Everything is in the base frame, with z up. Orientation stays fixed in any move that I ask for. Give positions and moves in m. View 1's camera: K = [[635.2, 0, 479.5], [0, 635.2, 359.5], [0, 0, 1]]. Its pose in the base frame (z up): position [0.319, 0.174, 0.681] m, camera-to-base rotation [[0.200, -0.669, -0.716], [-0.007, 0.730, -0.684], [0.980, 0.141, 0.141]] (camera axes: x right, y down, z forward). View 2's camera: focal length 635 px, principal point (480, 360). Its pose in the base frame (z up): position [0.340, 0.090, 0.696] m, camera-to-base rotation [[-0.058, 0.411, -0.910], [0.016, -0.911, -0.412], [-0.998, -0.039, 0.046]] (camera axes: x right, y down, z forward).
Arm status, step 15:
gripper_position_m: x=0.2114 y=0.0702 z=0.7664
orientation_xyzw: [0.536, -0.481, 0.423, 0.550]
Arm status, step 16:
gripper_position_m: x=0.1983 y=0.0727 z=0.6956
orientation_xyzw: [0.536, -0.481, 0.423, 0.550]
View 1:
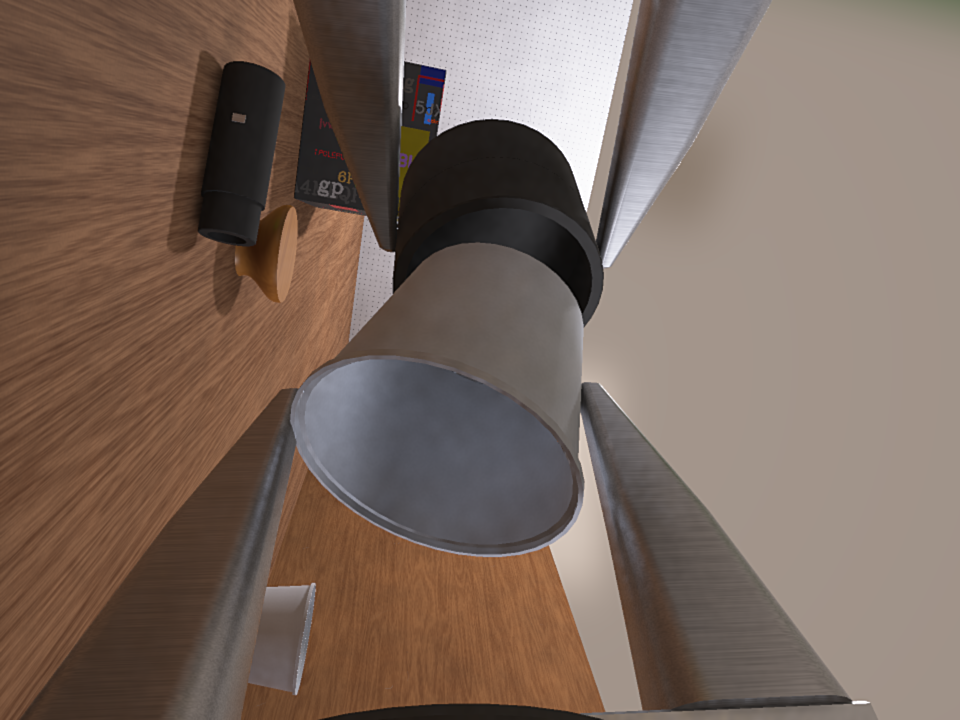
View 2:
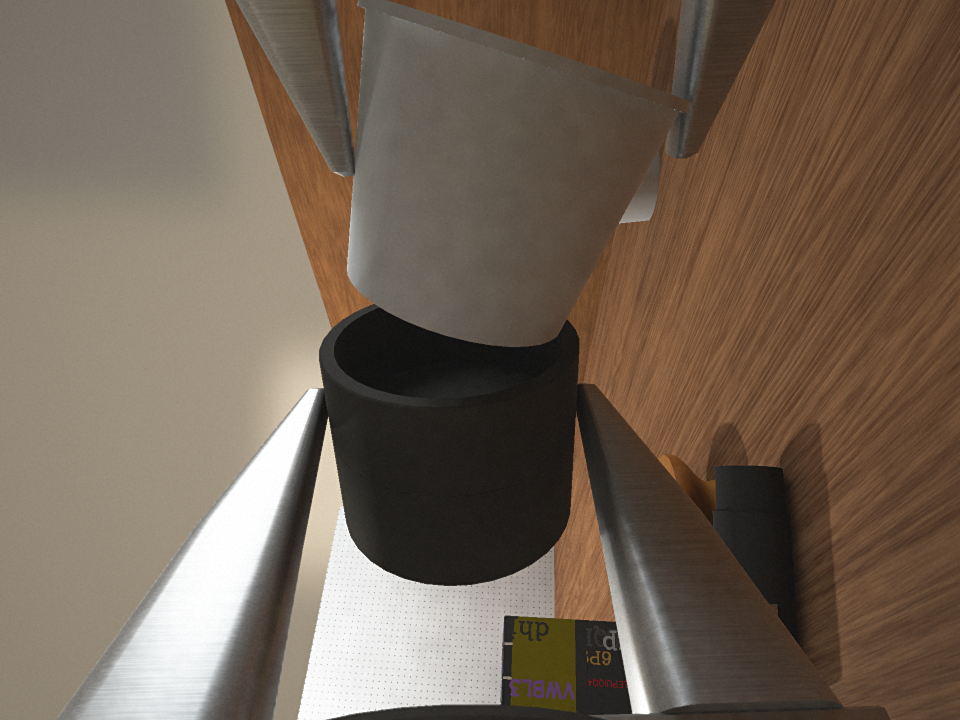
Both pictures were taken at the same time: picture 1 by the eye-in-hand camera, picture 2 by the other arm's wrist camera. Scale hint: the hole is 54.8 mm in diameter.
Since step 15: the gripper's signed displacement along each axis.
x=-0.0131 y=0.0025 z=-0.0708

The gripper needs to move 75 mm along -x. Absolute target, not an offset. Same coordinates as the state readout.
x=0.1233 y=0.0727 z=0.6956

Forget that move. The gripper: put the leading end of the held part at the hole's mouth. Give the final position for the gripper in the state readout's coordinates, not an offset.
x=0.2009 y=0.0623 z=0.6970
